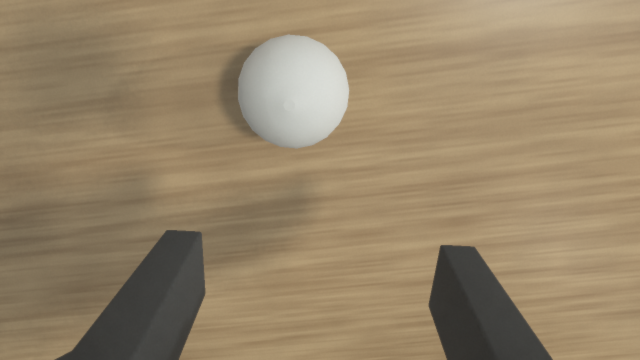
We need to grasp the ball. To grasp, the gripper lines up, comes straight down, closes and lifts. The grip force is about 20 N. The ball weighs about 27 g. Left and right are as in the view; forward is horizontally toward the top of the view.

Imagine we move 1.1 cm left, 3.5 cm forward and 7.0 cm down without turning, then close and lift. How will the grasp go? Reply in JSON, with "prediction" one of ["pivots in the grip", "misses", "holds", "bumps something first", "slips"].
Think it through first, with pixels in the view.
Open fingertips: (213, 88) and (374, 97)
Their height above the table: 2.4 cm
Way in: clear.
The fingers overlap it by 2.0 cm from their tips.
Width at the pads: 4.3 cm
Once gripped, the pads press on it about 10° from head-on.
Weight: about 27 g
Center of mass: (293, 92), 0.1 cm horizontally from the middle of where it's gripped
The pads can hold that.
Answer: {"prediction": "holds"}
